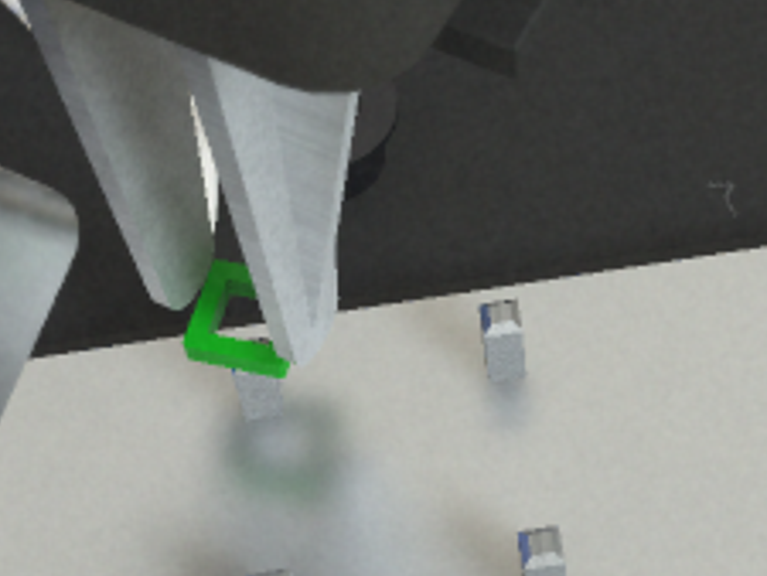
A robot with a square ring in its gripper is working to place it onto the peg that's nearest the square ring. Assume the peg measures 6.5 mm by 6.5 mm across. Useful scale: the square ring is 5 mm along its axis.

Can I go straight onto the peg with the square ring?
No. Turn the square ring 22° anticlockwise, as seen from its tail end. Shift the square ring 1.6 mm to the left and 3.9 mm nearer to the camera. Then slide it straight on.
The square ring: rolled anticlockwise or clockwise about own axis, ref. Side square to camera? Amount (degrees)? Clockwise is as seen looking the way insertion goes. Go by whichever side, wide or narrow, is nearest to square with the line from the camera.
clockwise, 29°
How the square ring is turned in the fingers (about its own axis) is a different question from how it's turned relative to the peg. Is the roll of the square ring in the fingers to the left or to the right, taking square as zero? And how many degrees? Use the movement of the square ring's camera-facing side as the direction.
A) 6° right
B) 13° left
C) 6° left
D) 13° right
D
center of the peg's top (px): [248, 351]
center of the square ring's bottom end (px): [250, 326]
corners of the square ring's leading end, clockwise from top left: [217, 273], [315, 293], [285, 380], [185, 359]
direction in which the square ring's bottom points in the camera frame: [0.01, 0.56, 0.83]
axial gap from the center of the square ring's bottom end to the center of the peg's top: 1.3 mm
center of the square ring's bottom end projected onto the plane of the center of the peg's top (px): [252, 330]
